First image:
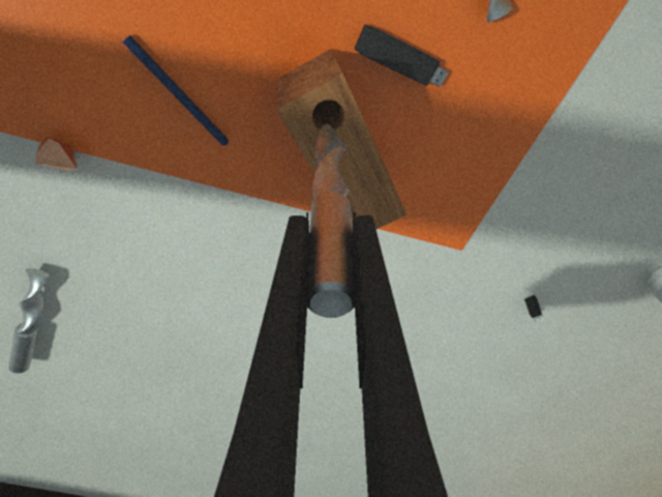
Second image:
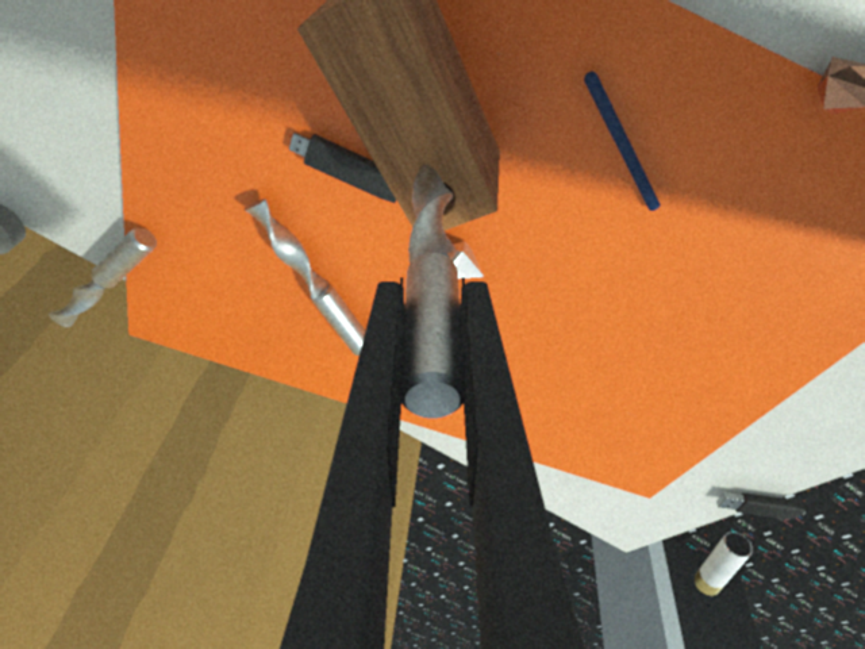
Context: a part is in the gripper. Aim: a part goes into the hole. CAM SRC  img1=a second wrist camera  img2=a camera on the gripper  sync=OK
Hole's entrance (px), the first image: [328, 116]
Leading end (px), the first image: [330, 136]
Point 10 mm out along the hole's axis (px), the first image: [331, 125]
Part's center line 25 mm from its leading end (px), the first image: [330, 166]
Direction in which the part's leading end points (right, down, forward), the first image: [0.00, -0.64, 0.77]
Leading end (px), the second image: [432, 180]
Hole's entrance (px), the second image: [435, 198]
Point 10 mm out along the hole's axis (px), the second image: [432, 215]
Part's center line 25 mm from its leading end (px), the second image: [432, 219]
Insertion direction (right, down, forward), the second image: [0.11, -0.67, 0.73]
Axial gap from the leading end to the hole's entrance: 2.0 mm
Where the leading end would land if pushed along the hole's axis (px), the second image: [433, 177]
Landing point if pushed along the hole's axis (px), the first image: [330, 134]
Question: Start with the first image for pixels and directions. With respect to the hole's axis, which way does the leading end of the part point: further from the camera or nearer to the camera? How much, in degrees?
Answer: 1° nearer
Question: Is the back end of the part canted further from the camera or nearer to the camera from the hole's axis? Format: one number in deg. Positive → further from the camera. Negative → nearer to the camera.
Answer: 1
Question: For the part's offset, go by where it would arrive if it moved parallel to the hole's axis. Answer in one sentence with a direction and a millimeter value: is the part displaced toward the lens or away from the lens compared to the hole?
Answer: It is displaced 7.4 mm away from the lens.
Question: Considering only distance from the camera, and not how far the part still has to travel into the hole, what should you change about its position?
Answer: Move it closer to the camera
